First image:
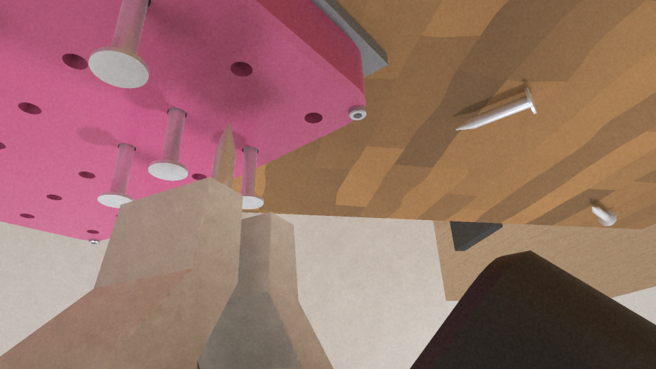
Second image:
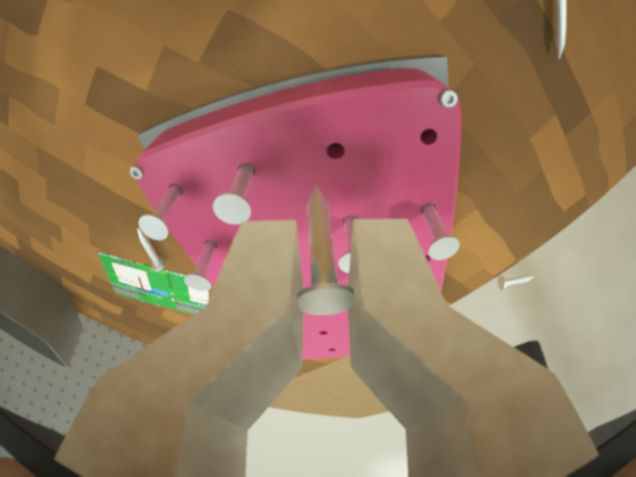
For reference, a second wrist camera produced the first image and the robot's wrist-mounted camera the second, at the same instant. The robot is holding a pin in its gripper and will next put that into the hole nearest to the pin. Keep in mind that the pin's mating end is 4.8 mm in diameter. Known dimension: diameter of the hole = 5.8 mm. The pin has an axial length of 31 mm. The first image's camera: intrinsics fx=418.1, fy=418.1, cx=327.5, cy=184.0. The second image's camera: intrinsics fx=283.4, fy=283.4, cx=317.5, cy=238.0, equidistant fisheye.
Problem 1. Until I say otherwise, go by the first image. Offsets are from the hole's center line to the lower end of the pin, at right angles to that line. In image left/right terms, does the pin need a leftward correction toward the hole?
No
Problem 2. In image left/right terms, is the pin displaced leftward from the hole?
Yes
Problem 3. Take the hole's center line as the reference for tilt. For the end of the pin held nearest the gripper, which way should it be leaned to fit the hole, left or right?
right
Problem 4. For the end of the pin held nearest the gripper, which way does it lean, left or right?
left
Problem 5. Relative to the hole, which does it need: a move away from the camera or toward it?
away
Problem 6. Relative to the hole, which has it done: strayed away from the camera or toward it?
toward
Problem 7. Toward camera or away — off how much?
5.7 mm toward the camera.
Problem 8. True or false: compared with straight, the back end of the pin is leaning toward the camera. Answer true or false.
false
